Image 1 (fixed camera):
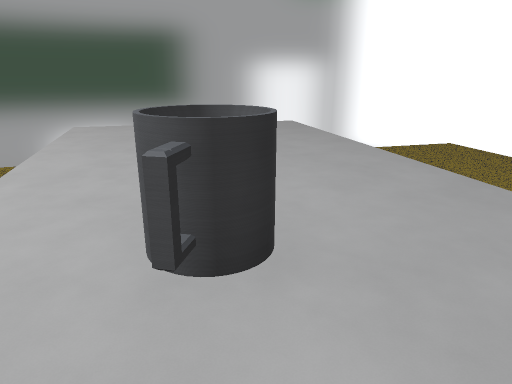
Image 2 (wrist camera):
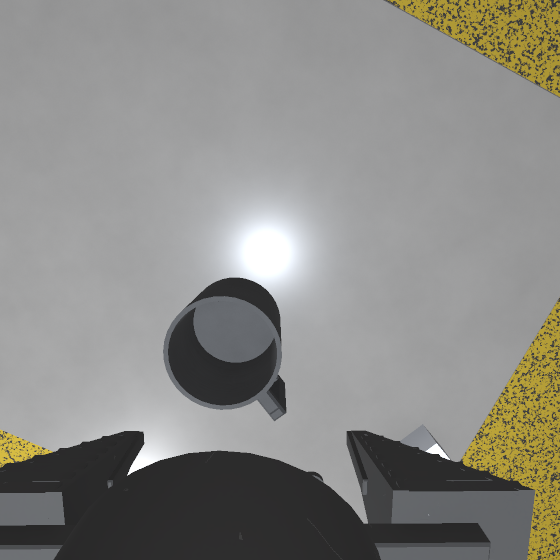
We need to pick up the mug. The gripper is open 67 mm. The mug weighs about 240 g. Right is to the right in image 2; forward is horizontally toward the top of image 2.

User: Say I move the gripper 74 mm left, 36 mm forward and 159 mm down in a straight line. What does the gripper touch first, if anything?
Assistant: Nothing
